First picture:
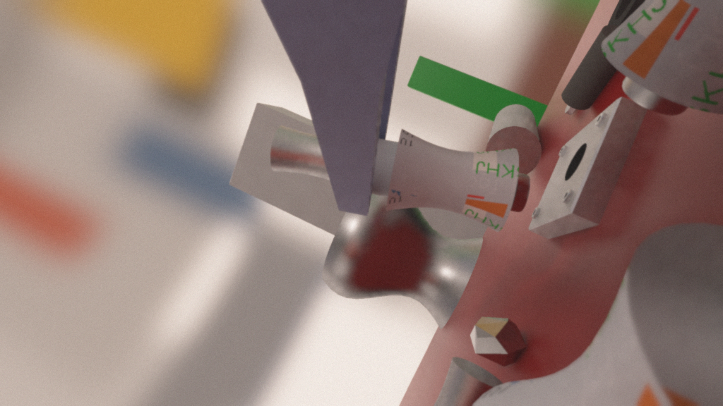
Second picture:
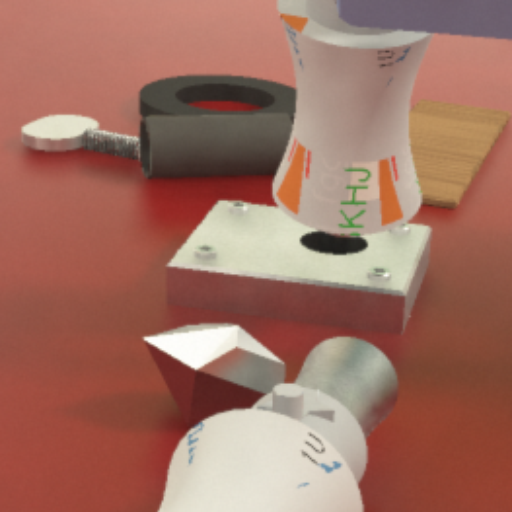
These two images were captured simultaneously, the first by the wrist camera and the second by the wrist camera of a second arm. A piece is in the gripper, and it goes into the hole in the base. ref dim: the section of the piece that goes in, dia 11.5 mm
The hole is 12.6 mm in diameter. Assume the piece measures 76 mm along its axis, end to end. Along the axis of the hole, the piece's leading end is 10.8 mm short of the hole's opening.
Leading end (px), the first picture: (523, 193)
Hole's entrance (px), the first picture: (575, 162)
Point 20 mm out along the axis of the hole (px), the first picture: (513, 136)
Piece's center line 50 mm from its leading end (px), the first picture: (358, 163)
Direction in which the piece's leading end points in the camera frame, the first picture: [0.98, 0.19, -0.09]
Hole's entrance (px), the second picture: (334, 242)
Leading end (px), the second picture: (345, 219)
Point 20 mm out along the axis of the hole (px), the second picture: (340, 136)
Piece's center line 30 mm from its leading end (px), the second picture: (355, 60)
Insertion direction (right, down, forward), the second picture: [-0.09, 0.89, 0.45]
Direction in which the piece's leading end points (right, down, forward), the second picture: [-0.10, 0.74, 0.66]
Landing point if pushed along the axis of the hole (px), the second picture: (341, 277)
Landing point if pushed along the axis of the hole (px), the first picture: (559, 208)
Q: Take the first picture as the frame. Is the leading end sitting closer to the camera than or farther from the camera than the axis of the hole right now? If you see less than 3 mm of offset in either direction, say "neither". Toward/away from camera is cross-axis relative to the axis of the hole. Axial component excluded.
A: Closer
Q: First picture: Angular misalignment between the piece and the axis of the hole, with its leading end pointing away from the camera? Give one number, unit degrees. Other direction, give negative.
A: 7.1
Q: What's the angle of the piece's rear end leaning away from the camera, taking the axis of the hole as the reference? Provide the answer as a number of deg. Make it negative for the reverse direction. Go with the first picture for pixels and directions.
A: -7.1
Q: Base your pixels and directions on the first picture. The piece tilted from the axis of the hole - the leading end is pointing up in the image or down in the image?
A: Up
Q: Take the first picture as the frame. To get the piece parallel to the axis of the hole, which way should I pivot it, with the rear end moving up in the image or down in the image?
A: Up
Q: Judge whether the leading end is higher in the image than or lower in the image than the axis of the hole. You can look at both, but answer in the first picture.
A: Lower
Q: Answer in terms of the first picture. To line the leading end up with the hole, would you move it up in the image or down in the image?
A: Up
